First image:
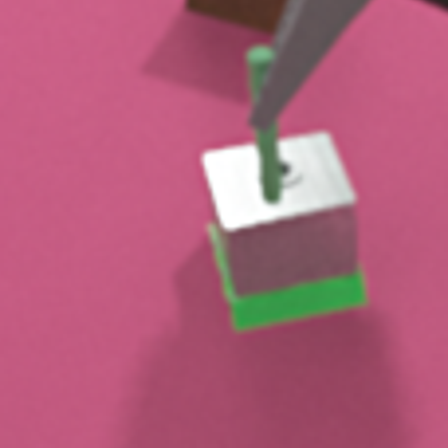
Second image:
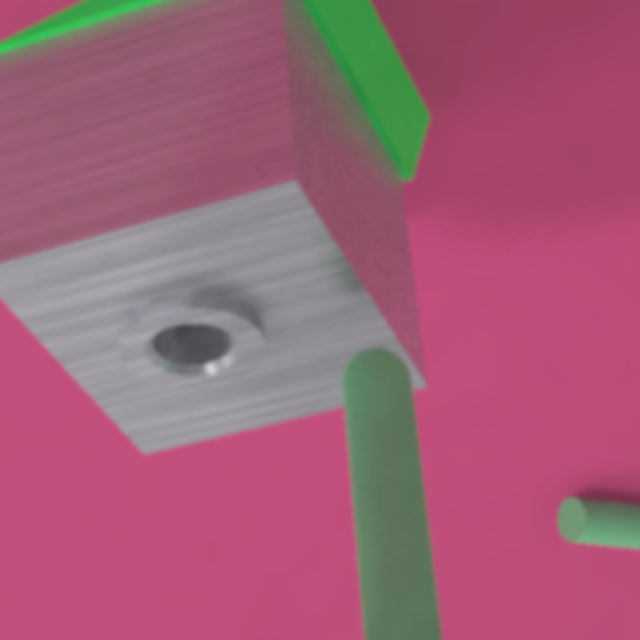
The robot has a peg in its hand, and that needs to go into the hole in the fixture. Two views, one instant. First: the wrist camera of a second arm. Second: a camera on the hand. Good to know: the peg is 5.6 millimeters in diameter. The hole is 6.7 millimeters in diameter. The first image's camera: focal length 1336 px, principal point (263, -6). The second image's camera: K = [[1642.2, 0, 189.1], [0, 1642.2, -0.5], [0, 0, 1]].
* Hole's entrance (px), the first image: (277, 168)
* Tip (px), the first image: (272, 204)
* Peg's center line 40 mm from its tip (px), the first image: (261, 66)
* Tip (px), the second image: (374, 353)
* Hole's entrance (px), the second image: (192, 350)
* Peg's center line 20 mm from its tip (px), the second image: (398, 586)
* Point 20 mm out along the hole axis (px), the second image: (195, 578)
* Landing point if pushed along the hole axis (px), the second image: (372, 336)
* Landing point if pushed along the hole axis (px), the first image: (272, 209)
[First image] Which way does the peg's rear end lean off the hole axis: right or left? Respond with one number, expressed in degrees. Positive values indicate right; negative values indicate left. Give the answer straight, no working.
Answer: 0
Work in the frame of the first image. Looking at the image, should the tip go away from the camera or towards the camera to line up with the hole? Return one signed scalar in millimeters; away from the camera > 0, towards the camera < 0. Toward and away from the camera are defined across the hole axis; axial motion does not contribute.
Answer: 15
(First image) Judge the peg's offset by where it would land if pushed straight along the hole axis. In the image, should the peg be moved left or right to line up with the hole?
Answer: Right
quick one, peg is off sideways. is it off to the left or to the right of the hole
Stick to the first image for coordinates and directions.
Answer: to the left
